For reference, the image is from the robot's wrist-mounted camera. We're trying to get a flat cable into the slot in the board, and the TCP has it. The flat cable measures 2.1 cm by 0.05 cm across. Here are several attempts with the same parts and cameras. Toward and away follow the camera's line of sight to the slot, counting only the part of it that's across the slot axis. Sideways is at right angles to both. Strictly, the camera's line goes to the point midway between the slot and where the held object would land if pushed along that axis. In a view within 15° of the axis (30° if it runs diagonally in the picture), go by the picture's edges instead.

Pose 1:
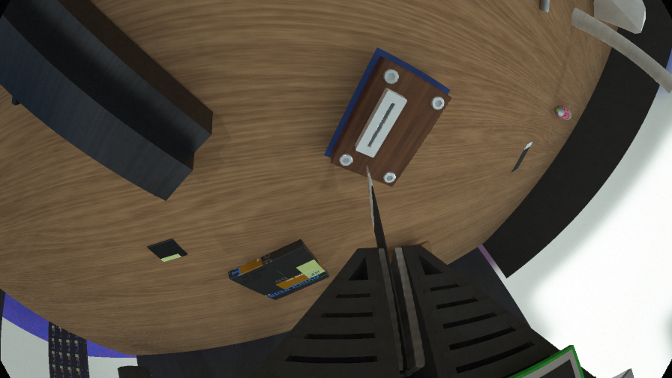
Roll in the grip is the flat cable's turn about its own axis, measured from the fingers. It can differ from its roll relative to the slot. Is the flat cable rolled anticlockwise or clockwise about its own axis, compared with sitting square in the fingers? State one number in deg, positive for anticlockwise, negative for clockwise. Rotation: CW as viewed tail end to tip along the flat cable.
7

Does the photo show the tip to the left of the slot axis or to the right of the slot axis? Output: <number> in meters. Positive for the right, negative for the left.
-0.0102

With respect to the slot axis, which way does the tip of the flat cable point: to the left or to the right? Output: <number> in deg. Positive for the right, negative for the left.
-2

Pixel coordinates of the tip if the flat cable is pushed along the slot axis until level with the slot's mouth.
[363, 153]

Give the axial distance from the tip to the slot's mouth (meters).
0.0266 m

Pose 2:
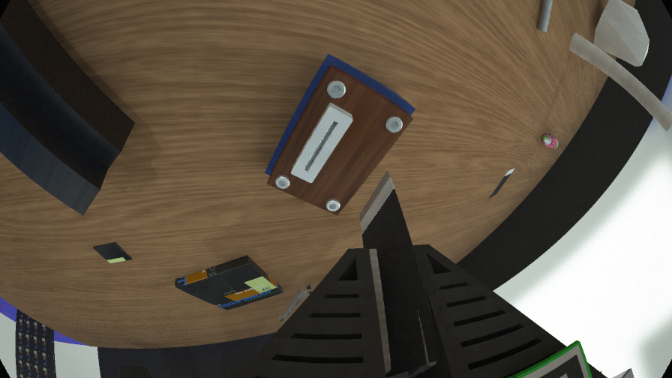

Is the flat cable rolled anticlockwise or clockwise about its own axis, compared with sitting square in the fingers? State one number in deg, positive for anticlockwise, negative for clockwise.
-24

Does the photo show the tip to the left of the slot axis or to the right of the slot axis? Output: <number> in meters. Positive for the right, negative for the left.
0.0175

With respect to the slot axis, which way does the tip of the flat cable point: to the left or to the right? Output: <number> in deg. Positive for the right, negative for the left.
-1

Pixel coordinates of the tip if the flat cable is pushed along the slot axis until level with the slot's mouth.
[370, 179]

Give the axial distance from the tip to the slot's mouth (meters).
0.0090 m

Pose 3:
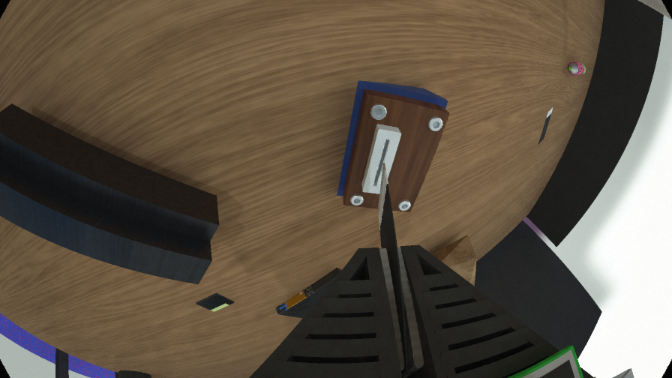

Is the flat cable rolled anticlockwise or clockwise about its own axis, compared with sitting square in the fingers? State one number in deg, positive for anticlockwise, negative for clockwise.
0

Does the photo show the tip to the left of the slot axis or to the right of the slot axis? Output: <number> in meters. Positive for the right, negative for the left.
-0.0021

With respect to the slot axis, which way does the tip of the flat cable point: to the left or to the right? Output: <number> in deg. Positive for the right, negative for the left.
4

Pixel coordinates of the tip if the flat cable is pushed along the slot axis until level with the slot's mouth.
[375, 163]

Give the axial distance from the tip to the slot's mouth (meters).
0.0161 m

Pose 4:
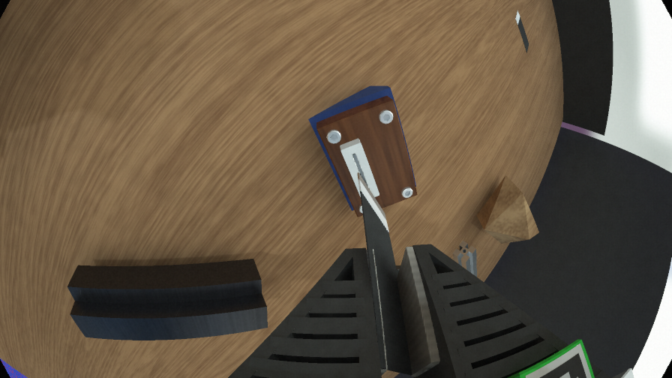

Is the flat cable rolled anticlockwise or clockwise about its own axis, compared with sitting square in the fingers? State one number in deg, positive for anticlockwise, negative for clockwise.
30

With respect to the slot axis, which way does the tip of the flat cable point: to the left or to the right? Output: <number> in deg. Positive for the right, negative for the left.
5

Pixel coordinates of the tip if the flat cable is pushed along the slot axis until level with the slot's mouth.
[360, 162]

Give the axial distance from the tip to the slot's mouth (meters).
0.0240 m

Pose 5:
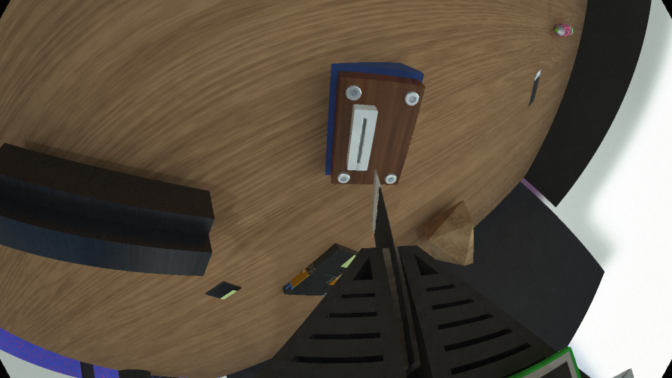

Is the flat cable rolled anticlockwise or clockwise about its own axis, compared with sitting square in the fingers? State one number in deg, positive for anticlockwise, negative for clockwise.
0

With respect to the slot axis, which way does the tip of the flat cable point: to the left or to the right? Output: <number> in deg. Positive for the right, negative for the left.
1

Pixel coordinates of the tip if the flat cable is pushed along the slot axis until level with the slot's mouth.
[363, 153]

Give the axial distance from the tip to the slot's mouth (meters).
0.0244 m

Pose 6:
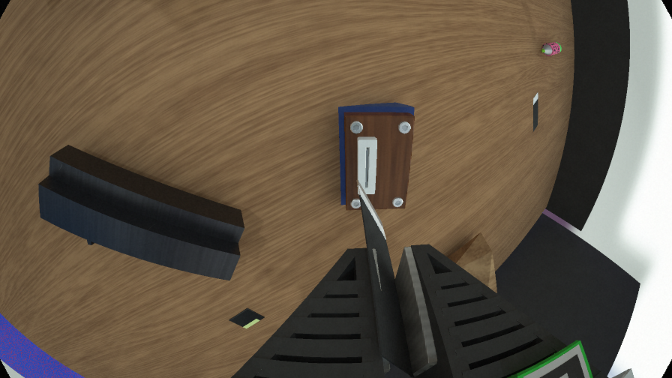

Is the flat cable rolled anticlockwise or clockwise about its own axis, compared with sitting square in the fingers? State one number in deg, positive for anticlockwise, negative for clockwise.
27

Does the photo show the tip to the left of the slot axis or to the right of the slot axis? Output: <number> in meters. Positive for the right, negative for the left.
-0.0022

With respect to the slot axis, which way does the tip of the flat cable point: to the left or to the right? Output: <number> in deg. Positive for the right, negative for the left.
0

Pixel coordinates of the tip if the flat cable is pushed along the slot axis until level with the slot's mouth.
[361, 164]

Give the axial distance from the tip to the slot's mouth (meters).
0.0352 m

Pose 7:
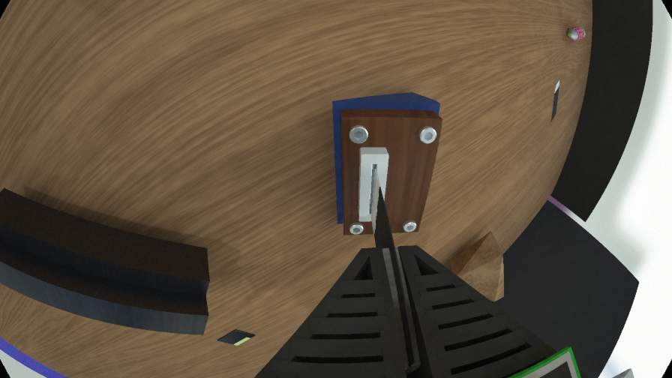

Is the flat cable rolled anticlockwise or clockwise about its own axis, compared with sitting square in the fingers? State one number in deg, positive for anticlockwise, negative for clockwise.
0

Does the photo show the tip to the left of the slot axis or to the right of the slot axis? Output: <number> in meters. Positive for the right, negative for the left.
0.0000

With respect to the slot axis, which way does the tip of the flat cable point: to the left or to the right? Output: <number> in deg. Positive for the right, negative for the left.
0

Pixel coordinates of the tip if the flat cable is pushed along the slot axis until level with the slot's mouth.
[372, 191]

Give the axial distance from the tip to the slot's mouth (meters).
0.0020 m
